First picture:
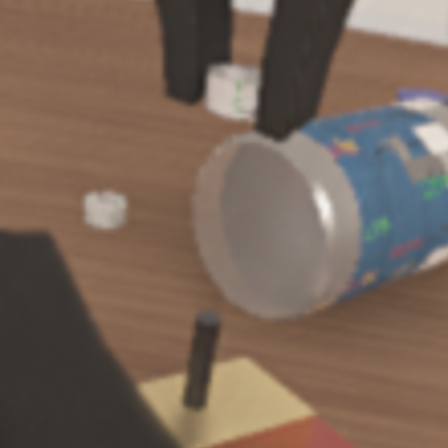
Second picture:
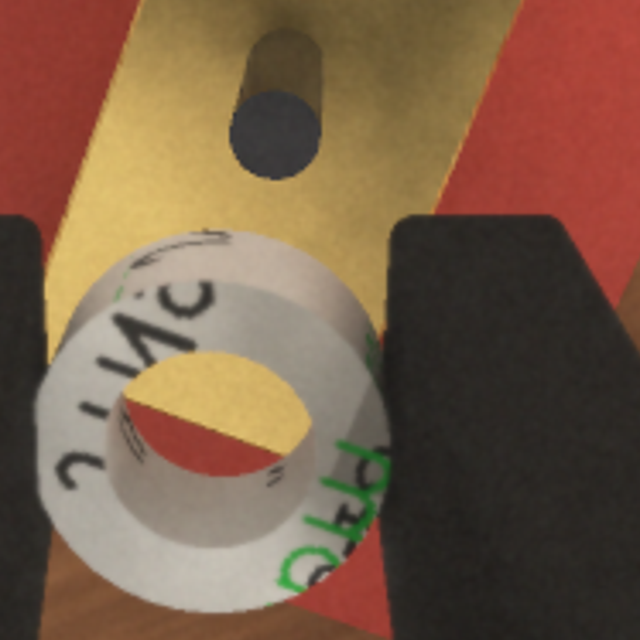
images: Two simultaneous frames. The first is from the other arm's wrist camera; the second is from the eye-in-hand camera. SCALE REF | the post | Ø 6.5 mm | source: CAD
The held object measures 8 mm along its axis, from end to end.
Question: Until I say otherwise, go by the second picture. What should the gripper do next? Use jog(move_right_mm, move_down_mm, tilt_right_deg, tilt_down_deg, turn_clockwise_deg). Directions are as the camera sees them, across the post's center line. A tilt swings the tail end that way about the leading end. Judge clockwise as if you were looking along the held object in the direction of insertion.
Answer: jog(0.6, 0.3, 0, 0, 0)
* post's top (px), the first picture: (209, 318)
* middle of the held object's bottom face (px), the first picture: (239, 109)
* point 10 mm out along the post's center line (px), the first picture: (215, 280)
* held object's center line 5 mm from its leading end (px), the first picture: (242, 87)
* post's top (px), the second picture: (274, 135)
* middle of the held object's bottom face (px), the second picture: (221, 386)
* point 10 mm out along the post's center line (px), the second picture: (269, 170)
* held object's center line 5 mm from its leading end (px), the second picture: (214, 426)
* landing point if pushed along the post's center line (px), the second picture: (267, 131)
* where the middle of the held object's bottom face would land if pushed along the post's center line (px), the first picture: (207, 316)
